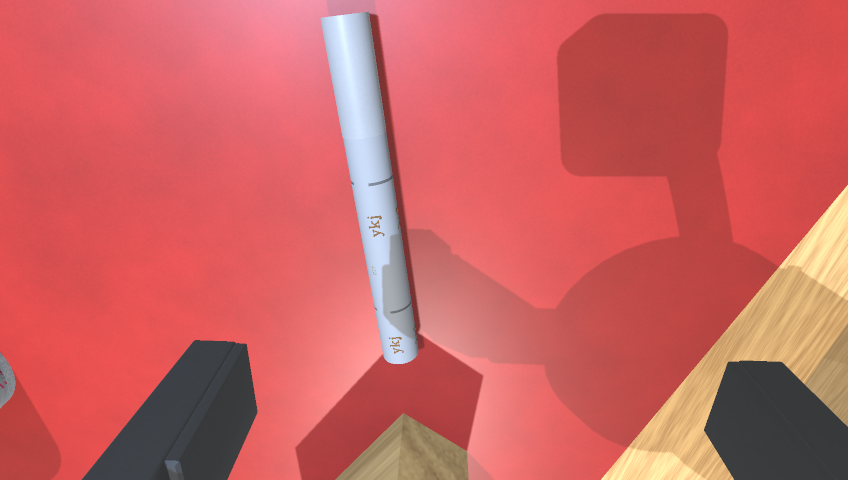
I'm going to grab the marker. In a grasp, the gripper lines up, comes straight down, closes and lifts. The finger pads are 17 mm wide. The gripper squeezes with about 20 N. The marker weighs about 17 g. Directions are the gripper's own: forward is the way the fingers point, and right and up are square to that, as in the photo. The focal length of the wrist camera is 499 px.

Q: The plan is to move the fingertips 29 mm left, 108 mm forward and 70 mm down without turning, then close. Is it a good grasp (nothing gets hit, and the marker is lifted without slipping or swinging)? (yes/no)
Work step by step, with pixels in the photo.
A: Open fingertips: [291, 335] and [485, 342]
Their height above the table: 8 mm
Way in: clear.
The fingers overlap it by 8 mm from their tips.
Width at the pads: 17 mm
Once gripped, the pads press on it about 5° from head-on.
Weight: about 17 g
Center of mass: [376, 208], 64 mm horizontally from the middle of where it's gripped
The pads can hold that.
Answer: yes

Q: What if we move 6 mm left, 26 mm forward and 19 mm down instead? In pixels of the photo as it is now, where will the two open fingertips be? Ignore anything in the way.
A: [274, 368] and [619, 381]
